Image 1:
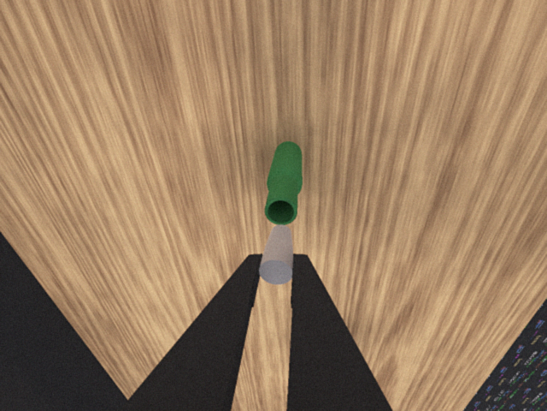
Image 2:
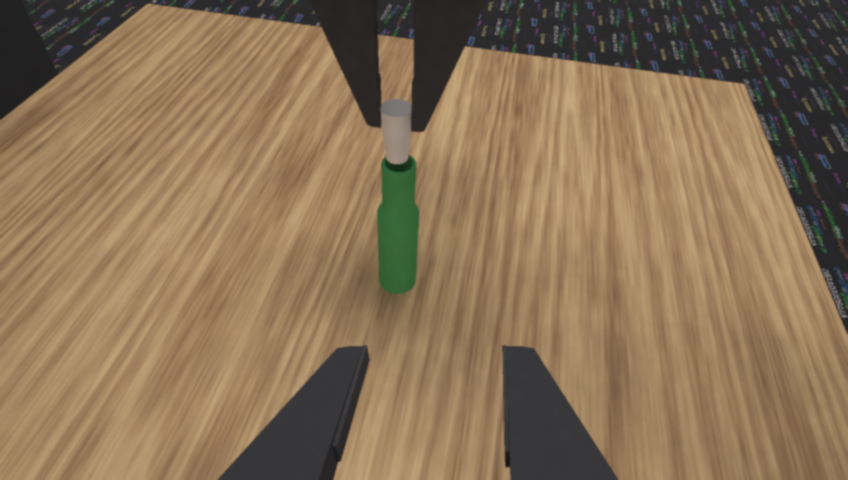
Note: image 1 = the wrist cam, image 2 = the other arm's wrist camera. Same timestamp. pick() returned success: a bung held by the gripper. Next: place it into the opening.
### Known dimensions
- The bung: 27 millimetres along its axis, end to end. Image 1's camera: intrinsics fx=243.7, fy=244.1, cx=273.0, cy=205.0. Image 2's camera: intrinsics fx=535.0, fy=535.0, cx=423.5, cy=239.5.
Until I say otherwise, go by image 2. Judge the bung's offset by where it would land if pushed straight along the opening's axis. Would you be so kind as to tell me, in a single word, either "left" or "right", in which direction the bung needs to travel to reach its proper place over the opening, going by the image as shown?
right
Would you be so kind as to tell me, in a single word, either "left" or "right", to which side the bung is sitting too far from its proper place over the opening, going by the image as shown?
left
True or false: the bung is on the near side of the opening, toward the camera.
True
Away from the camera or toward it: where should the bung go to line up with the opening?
Away from it
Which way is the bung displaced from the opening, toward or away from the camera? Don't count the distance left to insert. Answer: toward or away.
toward
